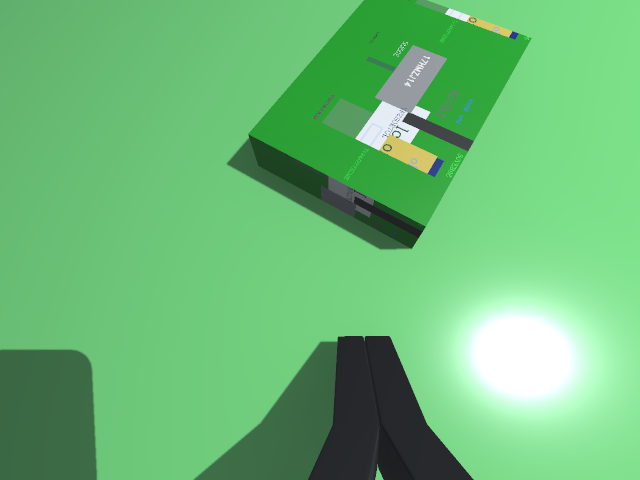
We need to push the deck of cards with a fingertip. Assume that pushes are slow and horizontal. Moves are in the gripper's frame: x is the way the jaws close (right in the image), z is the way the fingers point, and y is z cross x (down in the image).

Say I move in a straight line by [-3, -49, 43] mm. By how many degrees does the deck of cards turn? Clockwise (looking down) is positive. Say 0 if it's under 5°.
9
